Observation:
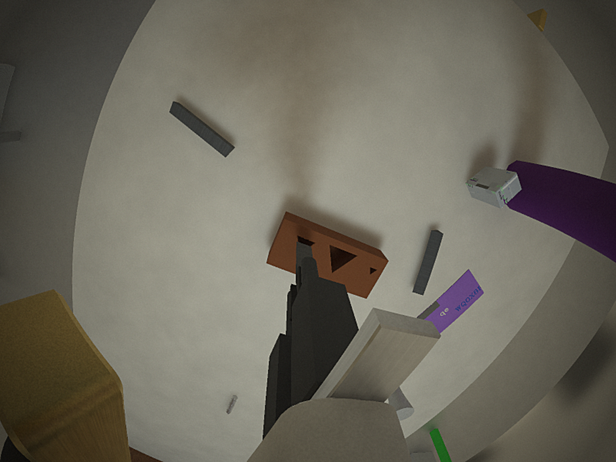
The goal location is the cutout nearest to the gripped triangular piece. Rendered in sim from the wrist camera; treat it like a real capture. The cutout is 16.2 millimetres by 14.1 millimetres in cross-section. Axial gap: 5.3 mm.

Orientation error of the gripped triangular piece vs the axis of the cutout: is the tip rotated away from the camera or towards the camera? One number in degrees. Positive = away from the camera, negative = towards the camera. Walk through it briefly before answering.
If it were straight, the gripped triangular piece would be seen about 22° from end-on
It's seen about 20° from end-on
Its back end leans 22 - 20 = 2° towards the camera, so its tip points away from the camera
So: 2
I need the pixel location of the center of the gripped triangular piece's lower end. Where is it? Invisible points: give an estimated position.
(302, 248)
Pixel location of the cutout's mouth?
(304, 244)
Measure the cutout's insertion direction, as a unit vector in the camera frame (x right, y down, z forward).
[-0.04, -0.32, 0.95]
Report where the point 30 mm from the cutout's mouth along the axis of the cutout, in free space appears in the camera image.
(305, 259)
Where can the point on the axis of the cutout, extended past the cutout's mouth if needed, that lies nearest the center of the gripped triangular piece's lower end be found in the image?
(304, 246)
